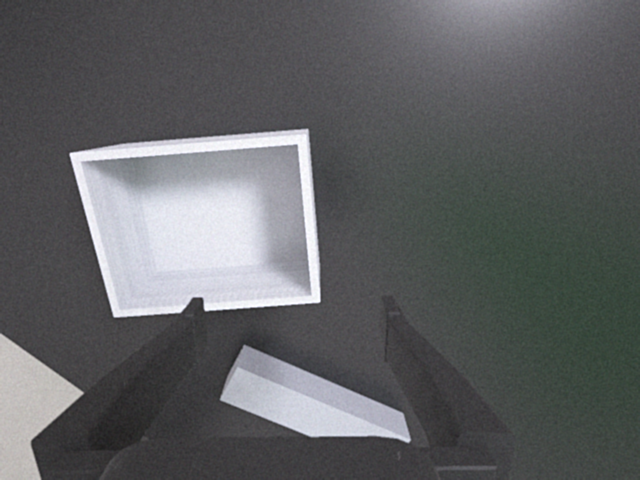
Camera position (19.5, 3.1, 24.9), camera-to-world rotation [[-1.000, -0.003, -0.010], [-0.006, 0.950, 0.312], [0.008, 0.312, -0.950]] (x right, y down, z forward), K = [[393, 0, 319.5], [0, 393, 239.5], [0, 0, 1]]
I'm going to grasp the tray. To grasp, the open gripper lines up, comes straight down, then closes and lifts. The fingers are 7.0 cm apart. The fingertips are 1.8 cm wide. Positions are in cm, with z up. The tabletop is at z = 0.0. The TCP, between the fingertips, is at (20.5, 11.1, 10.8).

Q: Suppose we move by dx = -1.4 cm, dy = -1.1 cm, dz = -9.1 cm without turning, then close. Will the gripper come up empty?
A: No

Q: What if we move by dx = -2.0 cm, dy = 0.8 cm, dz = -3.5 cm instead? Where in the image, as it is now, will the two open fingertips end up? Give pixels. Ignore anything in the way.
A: (267, 298) and (408, 297)

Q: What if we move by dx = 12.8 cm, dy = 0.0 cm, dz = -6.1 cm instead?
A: (1, 263) and (129, 262)

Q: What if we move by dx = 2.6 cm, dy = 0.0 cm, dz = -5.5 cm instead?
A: (184, 268) and (315, 267)

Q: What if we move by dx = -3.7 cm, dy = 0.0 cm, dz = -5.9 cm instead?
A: (303, 265) and (430, 264)

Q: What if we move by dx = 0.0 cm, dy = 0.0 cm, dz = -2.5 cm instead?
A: (220, 293) and (371, 292)

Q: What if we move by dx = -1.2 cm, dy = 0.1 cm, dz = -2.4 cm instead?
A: (246, 295) and (398, 294)
